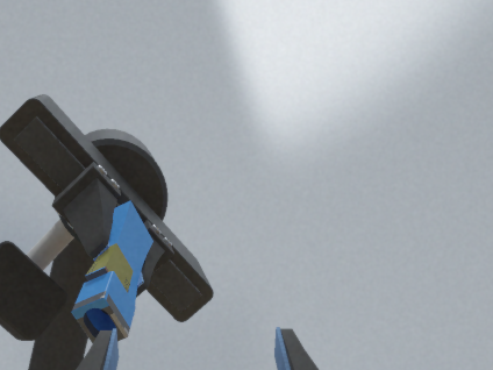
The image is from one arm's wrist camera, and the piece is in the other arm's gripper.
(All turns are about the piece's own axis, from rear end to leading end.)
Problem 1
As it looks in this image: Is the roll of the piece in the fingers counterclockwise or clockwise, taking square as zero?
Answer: Clockwise
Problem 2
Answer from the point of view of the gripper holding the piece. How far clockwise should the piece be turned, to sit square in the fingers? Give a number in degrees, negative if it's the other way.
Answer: 14
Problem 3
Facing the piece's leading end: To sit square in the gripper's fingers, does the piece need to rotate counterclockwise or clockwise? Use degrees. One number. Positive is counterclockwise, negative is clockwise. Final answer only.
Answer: 14
